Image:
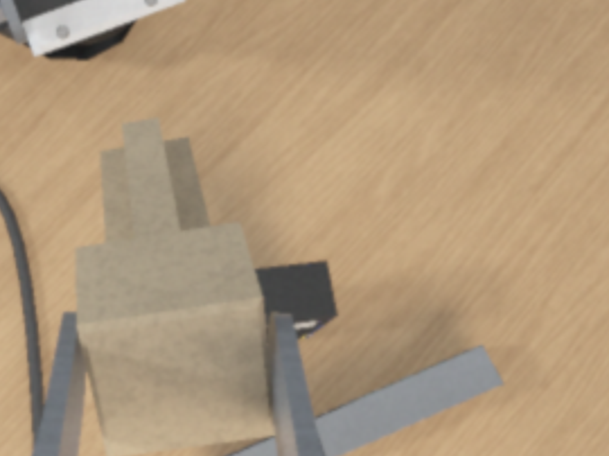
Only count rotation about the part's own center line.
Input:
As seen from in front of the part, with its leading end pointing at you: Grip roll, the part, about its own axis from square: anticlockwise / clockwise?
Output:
Clockwise
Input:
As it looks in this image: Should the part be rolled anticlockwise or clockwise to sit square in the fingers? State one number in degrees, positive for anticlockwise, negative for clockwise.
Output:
-7
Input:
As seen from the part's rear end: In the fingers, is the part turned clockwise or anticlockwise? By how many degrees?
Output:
7° anticlockwise
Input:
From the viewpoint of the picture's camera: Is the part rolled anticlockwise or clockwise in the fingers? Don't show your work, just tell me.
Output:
Anticlockwise
